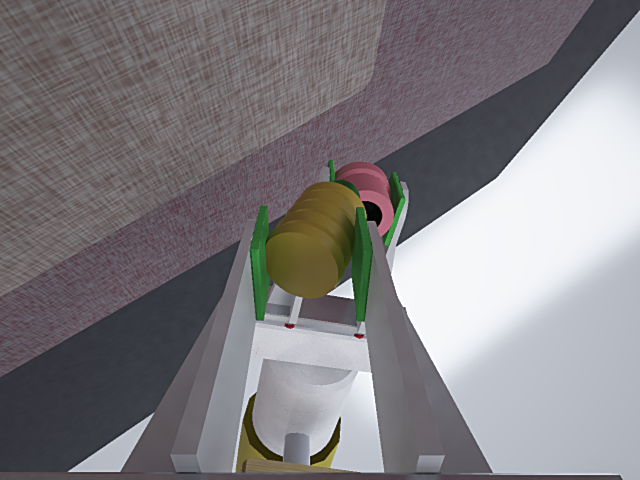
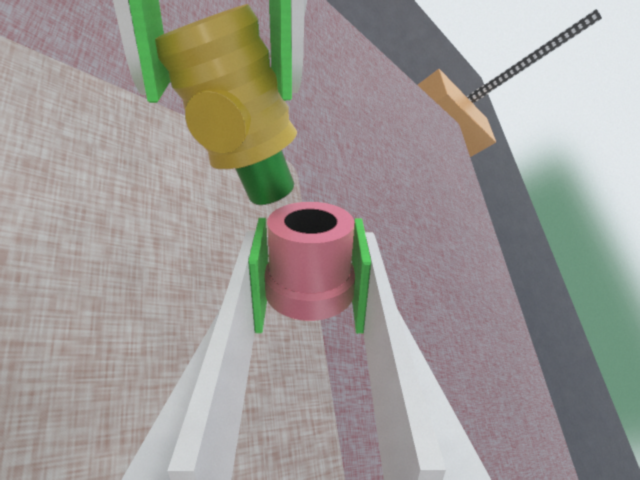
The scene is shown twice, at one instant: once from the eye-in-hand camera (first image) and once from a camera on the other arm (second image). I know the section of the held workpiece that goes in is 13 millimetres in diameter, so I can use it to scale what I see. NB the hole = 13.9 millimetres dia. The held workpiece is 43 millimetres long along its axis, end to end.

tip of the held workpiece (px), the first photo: [342, 196]
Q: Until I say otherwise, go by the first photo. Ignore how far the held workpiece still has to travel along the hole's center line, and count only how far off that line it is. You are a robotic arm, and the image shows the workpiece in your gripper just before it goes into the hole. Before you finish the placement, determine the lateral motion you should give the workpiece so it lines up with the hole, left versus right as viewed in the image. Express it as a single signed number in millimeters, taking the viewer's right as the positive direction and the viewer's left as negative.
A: +6.3 mm
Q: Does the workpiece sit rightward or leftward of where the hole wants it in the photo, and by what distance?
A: Leftward, 6.3 mm
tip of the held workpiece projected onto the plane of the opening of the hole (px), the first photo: [342, 191]
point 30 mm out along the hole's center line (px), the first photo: [373, 266]
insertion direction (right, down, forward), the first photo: [-0.01, -0.55, 0.83]
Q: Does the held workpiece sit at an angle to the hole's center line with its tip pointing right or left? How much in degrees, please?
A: right, 18°
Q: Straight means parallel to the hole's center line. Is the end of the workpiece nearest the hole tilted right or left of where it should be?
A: right
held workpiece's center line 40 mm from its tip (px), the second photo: [207, 36]
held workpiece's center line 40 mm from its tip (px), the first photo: [303, 260]
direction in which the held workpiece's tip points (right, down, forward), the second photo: [0.29, 0.78, 0.55]
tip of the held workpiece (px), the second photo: [272, 192]
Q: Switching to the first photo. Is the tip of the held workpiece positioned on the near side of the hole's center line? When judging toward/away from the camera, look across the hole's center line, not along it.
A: yes
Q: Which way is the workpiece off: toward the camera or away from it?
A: Toward the camera, 12.2 mm.
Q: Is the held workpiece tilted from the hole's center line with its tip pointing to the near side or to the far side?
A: far side
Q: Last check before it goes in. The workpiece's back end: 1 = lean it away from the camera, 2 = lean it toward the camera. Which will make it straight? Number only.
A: 1
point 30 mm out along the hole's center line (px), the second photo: [312, 100]
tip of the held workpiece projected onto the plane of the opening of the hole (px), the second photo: [272, 204]
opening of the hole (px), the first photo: [363, 217]
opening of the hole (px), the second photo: [310, 220]
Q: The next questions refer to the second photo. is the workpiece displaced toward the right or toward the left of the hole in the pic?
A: toward the left
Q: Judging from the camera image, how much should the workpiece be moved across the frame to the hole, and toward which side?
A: 10.0 mm toward the right
